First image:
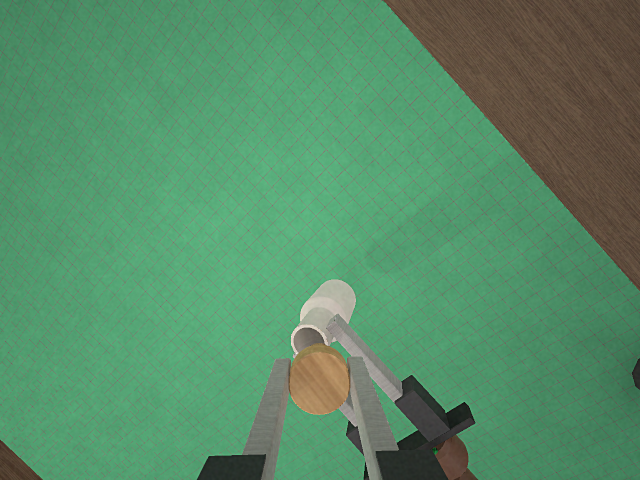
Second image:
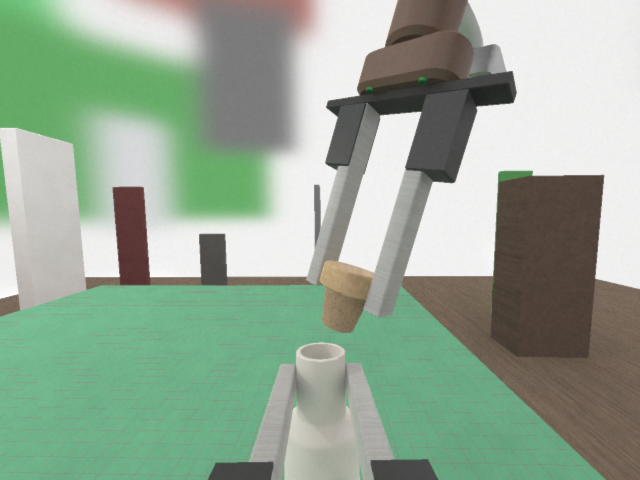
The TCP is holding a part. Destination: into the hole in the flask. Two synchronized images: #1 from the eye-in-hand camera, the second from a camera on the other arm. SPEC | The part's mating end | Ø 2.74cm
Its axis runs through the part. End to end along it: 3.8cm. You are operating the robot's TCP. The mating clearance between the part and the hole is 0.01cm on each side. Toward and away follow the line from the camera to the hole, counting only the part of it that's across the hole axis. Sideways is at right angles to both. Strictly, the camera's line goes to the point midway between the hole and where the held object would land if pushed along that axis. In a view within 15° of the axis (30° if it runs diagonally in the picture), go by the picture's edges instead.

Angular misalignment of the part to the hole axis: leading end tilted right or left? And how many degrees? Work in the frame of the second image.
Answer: left, 16.6 degrees
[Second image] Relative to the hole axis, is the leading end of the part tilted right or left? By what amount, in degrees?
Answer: left, 16.6 degrees
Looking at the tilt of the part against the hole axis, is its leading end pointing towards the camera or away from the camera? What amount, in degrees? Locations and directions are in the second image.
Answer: away, 5.5 degrees
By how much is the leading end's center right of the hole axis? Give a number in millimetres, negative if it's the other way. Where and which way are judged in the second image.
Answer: 11.3
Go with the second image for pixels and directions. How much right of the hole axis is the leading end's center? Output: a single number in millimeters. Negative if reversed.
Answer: 11.3
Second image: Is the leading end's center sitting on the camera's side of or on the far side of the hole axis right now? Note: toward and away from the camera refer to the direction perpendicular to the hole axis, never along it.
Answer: camera's side
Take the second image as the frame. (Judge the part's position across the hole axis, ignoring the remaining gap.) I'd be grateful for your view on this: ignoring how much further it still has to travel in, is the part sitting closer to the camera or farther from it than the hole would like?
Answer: closer
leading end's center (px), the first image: (318, 356)
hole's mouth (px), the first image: (308, 343)
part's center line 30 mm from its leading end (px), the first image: (319, 377)
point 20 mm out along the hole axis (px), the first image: (301, 355)
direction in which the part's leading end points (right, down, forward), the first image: [-0.01, 0.00, 1.00]
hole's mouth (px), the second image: (320, 350)
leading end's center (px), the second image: (337, 325)
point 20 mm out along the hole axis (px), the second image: (320, 321)
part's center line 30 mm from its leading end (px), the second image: (350, 281)
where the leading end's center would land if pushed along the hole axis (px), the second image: (337, 356)
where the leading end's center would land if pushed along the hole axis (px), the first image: (325, 343)
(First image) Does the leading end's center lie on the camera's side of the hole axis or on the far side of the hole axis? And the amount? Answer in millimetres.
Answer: camera's side, 7.6 mm
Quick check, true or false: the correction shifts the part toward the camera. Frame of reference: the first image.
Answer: False
